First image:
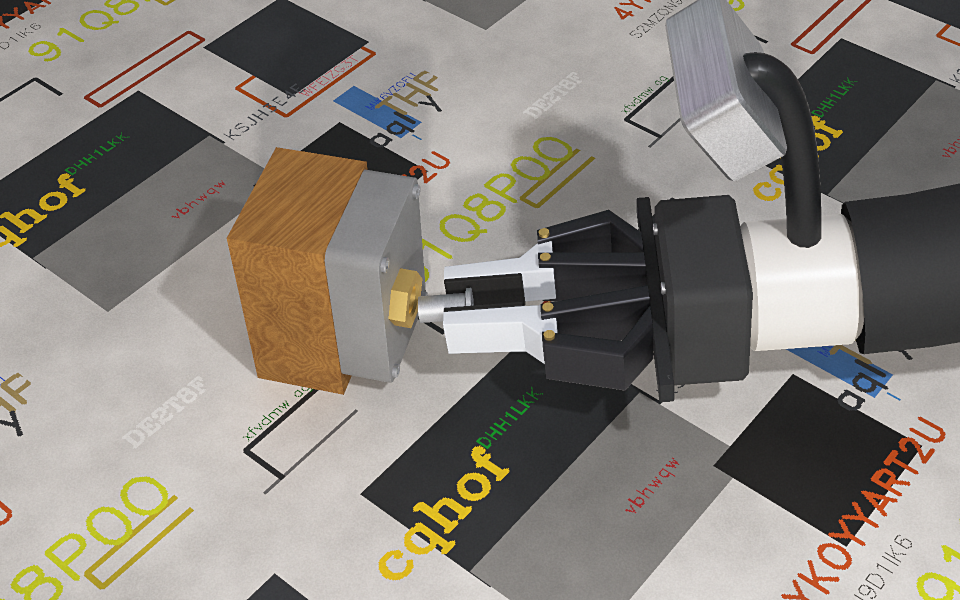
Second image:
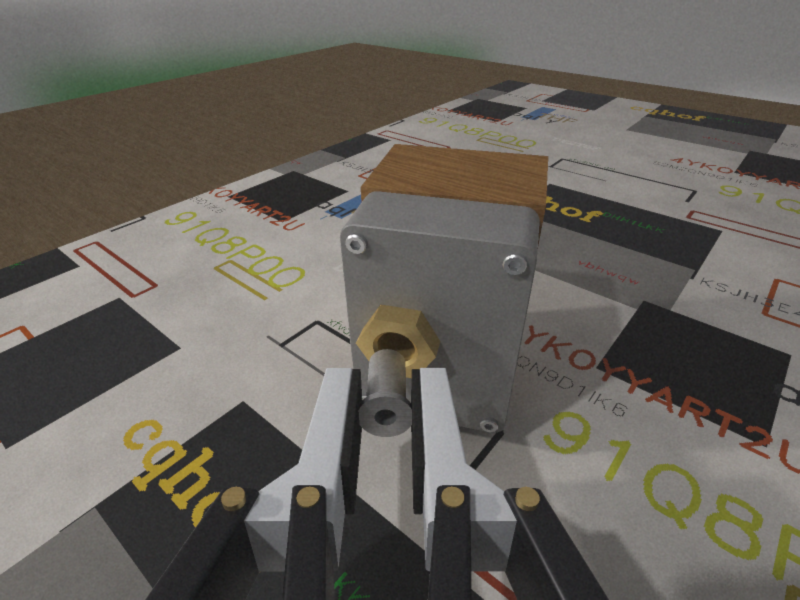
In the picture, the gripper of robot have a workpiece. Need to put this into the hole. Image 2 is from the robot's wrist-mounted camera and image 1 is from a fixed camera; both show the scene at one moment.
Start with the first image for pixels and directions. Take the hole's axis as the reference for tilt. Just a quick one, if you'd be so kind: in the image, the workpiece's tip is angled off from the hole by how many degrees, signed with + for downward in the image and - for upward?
+15°
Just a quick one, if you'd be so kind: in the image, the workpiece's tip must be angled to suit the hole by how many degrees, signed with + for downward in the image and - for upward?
-15°
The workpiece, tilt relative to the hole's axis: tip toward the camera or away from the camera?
Toward
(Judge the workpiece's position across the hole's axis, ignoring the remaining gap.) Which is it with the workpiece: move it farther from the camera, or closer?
Move it closer to the camera, 1.5 mm.
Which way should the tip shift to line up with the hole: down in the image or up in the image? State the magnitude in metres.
Up, 0.0036 m
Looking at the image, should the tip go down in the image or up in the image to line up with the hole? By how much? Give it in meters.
Up, 0.0036 m
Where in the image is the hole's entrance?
[413, 300]
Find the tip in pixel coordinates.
[419, 309]
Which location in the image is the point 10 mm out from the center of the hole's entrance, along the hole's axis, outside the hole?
[436, 304]
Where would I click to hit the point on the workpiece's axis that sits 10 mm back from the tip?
[443, 307]
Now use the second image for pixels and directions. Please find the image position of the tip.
[387, 363]
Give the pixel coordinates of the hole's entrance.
[395, 350]
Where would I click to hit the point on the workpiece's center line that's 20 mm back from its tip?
[385, 410]
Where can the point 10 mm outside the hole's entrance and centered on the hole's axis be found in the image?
[385, 372]
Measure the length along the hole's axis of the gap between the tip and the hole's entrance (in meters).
0.0029 m
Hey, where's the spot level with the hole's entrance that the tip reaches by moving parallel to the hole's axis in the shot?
[389, 357]
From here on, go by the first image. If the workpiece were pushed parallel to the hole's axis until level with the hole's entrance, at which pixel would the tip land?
[413, 308]
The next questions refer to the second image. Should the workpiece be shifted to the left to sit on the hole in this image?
No
